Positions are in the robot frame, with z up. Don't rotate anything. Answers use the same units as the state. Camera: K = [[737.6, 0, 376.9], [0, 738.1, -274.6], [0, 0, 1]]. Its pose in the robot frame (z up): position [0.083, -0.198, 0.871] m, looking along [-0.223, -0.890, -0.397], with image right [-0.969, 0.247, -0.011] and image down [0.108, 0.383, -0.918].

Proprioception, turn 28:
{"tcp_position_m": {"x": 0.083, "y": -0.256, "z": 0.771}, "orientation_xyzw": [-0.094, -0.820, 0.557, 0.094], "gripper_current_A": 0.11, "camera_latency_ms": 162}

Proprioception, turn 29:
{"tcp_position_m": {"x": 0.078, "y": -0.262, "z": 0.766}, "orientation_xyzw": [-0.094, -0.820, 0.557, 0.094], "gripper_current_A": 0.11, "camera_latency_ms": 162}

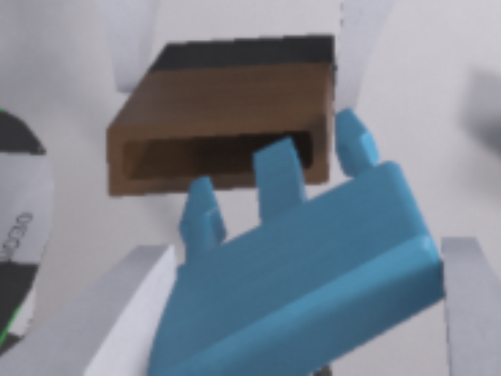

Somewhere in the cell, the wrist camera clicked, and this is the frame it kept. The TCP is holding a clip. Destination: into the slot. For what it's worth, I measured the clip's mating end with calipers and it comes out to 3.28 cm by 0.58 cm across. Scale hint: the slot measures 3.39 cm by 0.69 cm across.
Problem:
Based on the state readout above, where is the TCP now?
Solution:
{"x": 0.078, "y": -0.262, "z": 0.766}
